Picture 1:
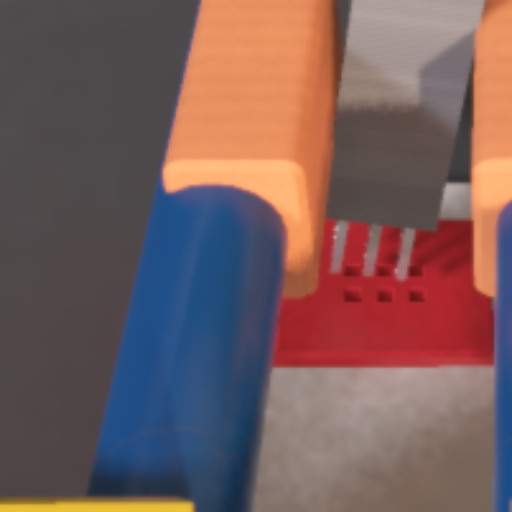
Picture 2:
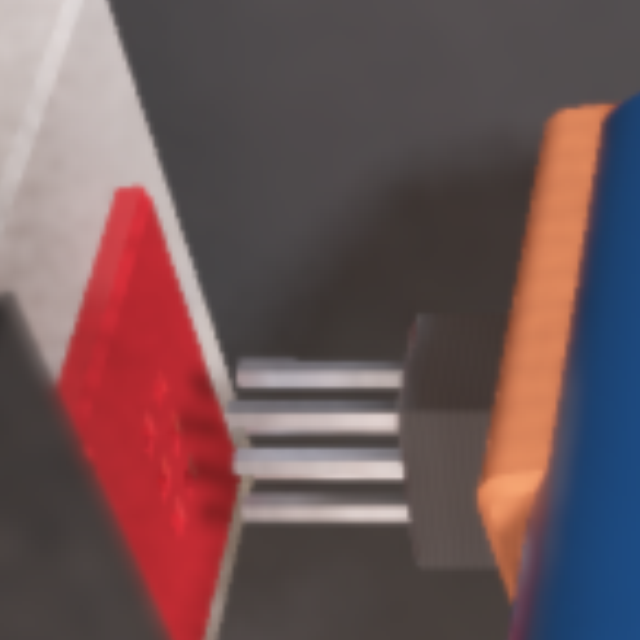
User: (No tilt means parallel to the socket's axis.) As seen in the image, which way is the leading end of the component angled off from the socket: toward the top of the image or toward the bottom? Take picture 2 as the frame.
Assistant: top

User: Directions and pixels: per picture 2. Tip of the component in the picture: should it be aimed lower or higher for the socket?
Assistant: lower

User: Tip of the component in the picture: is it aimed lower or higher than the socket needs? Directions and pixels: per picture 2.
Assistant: higher

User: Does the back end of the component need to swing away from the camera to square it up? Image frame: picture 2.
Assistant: No

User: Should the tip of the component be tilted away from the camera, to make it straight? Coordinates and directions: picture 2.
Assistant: Yes

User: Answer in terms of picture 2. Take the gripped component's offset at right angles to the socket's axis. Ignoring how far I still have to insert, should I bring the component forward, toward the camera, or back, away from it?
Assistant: I should bring it back.

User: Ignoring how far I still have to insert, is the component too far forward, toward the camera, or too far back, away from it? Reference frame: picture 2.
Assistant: It's too far forward.
